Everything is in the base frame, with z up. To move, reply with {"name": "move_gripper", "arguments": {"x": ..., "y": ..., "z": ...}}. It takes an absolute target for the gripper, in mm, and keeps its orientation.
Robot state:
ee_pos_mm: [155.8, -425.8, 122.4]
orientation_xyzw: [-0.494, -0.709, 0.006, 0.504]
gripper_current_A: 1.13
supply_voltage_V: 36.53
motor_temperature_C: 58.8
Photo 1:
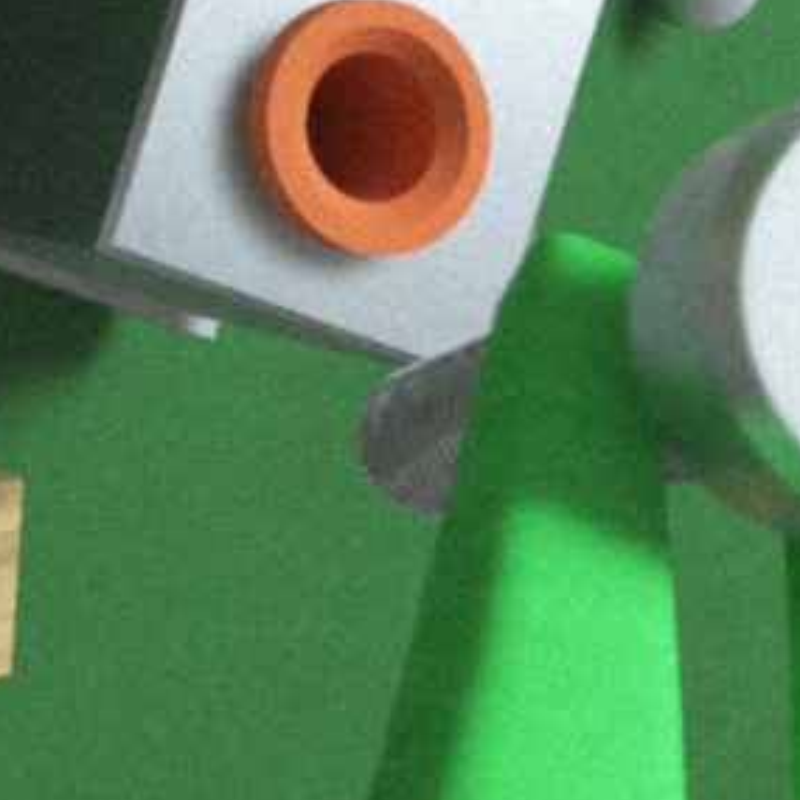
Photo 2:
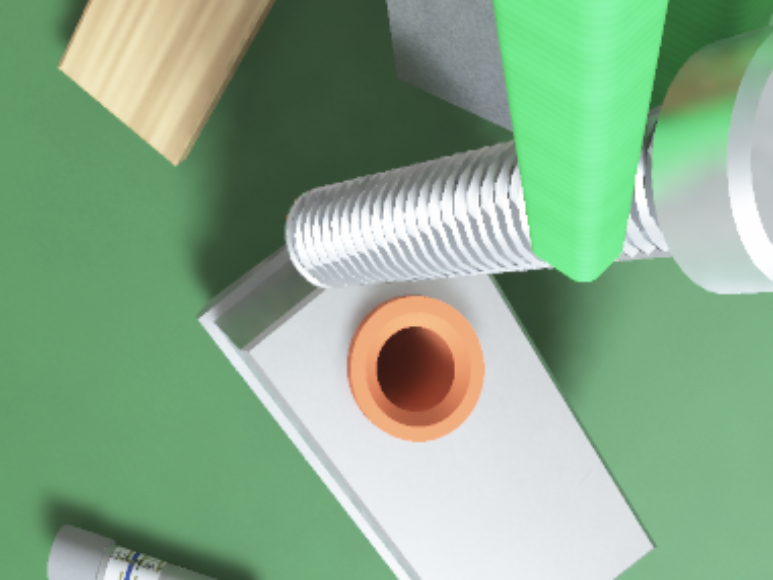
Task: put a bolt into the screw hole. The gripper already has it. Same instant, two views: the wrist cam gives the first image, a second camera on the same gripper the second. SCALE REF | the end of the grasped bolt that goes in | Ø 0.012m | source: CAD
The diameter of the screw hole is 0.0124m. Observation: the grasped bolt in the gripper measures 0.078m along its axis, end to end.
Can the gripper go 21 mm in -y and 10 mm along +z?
{"name": "move_gripper", "arguments": {"x": 155.8, "y": -446.8, "z": 132.4}}
